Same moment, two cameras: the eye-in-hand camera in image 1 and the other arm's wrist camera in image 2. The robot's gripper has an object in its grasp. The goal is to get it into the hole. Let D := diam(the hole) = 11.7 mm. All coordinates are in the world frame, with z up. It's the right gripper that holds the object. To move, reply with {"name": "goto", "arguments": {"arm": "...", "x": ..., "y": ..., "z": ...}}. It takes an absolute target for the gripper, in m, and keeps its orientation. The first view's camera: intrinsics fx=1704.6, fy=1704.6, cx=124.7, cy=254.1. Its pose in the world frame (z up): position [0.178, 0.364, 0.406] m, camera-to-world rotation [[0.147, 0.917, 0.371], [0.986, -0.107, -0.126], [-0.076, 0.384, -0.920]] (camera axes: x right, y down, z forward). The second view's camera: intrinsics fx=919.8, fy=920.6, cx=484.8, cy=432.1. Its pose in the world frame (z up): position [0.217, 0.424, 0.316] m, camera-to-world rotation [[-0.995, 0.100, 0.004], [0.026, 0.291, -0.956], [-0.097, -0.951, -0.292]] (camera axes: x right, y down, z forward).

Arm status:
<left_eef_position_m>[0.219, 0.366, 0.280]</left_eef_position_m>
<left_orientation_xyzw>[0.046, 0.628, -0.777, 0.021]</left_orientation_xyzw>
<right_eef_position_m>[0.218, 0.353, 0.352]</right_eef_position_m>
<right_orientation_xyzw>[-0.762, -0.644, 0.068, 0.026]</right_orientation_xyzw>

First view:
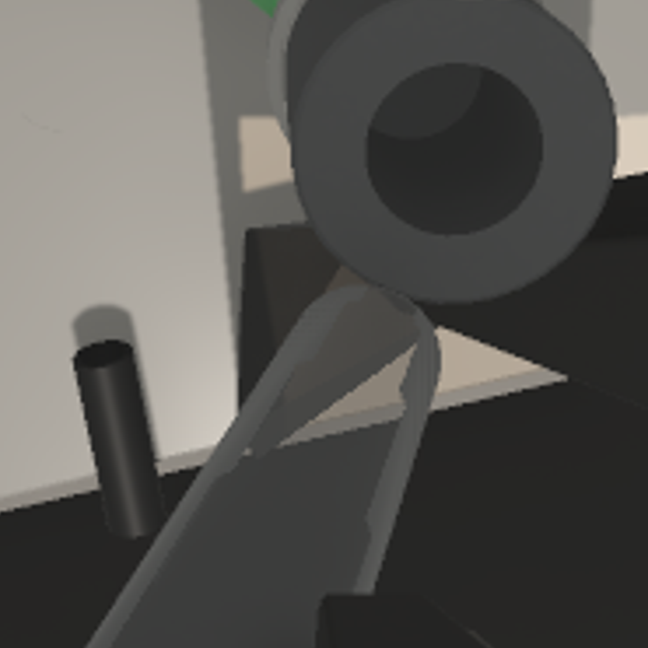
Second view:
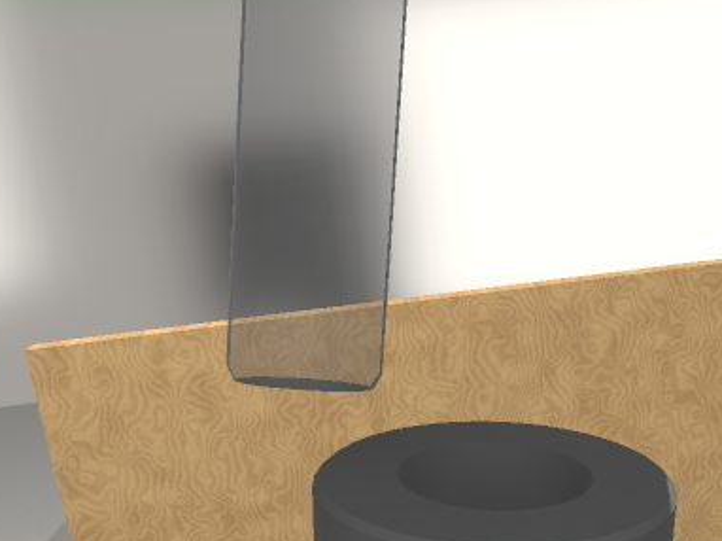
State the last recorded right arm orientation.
[-0.762, -0.644, 0.068, 0.026]
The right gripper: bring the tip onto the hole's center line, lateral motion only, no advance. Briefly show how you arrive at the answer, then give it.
Now at [0.218, 0.353, 0.352]
Move by [-0.012, 0.007, -0.002]
x: 0.218 - 0.012 = 0.206
y: 0.353 + 0.007 = 0.360
z: 0.352 - 0.002 = 0.350
Answer: {"name": "goto", "arguments": {"arm": "right", "x": 0.206, "y": 0.360, "z": 0.350}}
